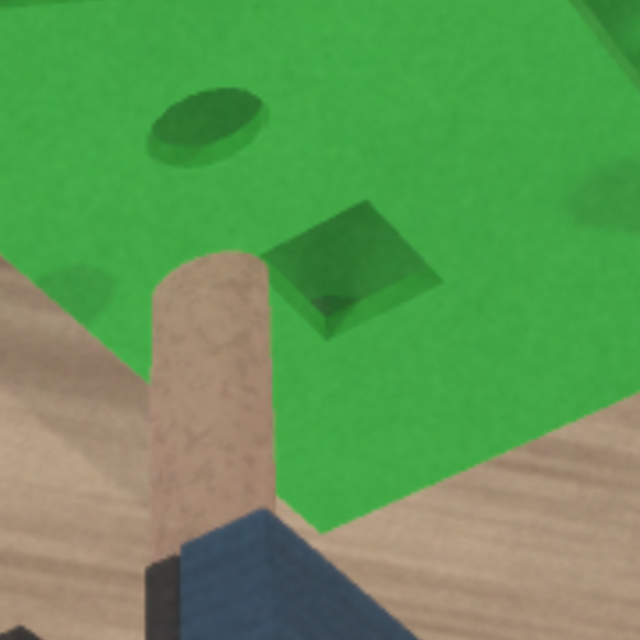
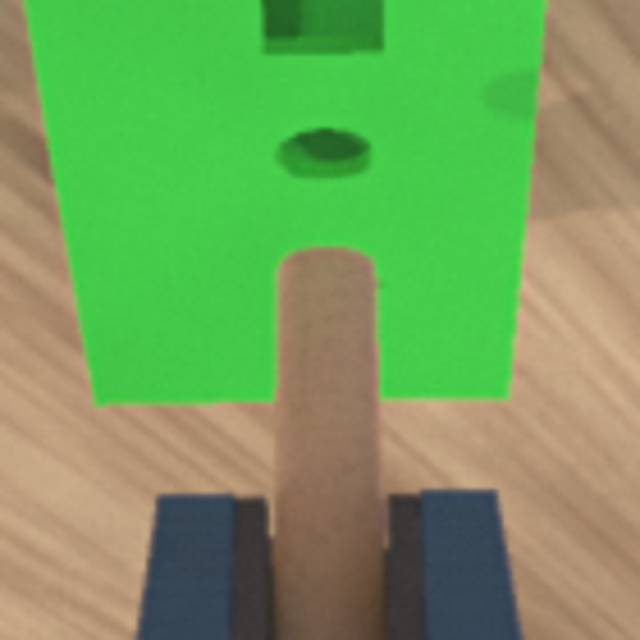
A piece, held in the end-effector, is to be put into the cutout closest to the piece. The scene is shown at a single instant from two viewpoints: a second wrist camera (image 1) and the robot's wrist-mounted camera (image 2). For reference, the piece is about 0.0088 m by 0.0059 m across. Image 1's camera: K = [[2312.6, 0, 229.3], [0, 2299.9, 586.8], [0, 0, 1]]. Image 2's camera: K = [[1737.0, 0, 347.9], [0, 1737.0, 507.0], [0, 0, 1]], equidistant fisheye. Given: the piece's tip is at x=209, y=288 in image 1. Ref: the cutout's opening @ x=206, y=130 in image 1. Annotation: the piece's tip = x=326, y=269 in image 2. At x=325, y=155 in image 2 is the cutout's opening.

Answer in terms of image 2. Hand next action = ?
It's lined up and straight, so guide it straight in.
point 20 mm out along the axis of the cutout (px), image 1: x=209, y=334
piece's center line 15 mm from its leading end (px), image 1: x=211, y=457
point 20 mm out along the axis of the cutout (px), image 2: x=326, y=305
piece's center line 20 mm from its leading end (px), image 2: x=328, y=441
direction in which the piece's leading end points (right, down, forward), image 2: [-0.01, -0.80, 0.60]
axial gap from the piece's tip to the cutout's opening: 15.6 mm
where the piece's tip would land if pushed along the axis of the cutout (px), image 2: x=325, y=154
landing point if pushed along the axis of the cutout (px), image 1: x=207, y=132
